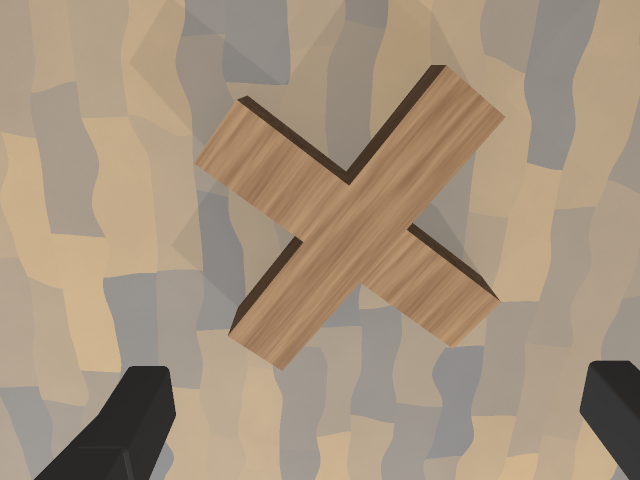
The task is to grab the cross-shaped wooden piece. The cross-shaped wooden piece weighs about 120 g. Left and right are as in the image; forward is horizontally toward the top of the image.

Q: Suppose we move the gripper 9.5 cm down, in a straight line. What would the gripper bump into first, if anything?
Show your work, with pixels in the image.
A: Path of the gripper's tip: (376, 389) to (352, 237)
Height above the table: 12.5 cm to 2.9 cm
Nothing is in the way.
Answer: Nothing

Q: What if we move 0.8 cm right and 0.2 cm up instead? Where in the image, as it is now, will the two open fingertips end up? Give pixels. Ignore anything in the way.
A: (209, 400) and (626, 395)

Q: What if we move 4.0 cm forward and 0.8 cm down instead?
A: (165, 199) and (598, 192)
